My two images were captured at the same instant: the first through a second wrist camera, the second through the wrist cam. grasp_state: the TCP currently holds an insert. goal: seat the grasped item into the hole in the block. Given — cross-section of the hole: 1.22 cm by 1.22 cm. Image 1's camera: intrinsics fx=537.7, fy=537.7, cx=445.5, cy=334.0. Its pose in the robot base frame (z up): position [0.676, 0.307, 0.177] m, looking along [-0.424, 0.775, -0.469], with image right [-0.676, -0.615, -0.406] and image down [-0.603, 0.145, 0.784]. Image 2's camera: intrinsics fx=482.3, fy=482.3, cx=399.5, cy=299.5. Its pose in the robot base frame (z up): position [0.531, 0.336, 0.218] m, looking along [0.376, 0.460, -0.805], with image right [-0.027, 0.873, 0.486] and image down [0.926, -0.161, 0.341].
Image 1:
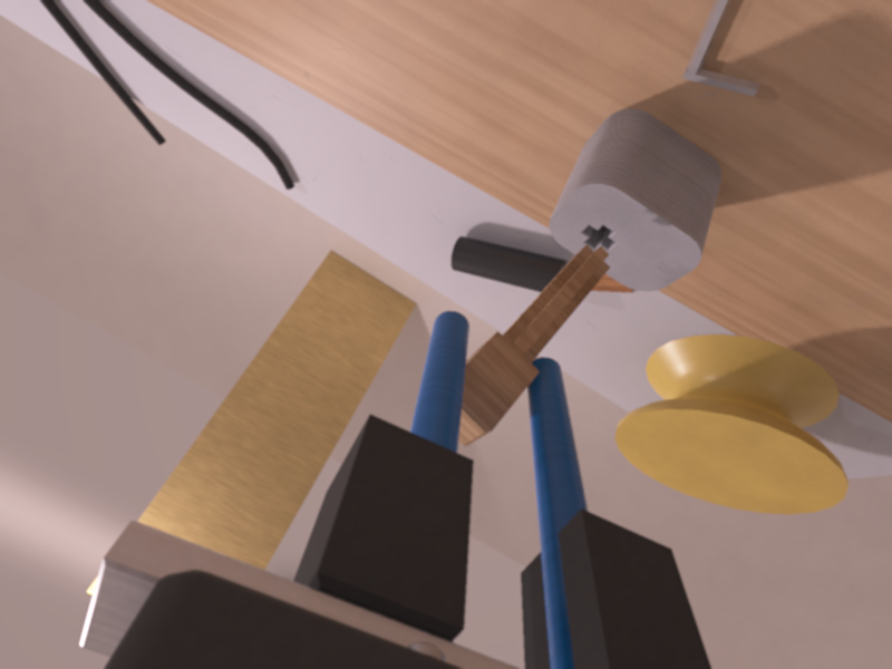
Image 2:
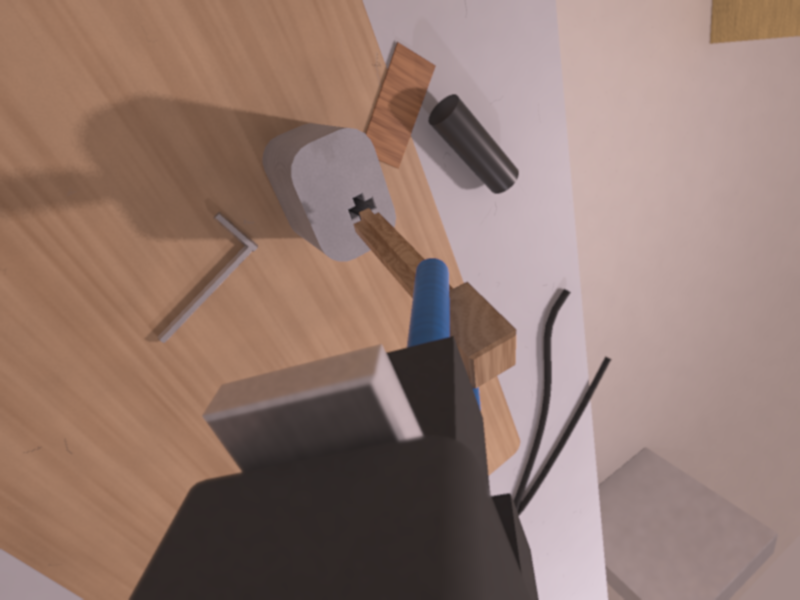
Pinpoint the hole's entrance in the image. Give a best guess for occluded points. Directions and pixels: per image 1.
(598, 237)
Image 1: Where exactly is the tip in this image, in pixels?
(595, 258)
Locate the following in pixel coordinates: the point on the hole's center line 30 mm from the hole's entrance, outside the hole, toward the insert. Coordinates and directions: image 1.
(575, 298)
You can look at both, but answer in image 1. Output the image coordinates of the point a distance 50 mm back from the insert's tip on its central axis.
(522, 342)
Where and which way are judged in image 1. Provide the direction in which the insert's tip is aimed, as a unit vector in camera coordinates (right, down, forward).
[0.60, -0.59, 0.55]
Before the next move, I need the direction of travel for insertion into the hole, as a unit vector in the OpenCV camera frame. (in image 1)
[0.41, -0.78, 0.47]
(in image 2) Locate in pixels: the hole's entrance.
(362, 208)
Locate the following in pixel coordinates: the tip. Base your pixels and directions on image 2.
(366, 221)
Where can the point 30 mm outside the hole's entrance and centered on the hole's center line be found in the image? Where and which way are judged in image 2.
(395, 223)
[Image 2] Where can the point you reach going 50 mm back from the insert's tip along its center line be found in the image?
(432, 293)
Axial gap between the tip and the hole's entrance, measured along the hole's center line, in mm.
14.4 mm
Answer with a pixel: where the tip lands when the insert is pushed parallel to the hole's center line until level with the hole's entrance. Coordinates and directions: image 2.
(352, 214)
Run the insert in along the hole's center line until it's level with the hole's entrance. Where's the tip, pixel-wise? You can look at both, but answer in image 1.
(606, 230)
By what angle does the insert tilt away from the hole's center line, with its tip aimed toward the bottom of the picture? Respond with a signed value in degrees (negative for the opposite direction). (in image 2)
-13.8
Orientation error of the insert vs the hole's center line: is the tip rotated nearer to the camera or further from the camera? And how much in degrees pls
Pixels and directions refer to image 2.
nearer, 8.9 degrees
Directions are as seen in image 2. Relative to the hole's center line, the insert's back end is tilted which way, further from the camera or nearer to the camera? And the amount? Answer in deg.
further, 8.9 degrees
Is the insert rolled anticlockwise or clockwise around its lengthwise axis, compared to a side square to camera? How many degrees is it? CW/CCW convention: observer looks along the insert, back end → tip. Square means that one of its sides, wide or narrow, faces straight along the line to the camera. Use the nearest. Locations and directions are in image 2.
clockwise, 22.5 degrees
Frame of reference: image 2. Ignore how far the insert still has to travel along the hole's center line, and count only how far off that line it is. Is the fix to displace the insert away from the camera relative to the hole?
Yes
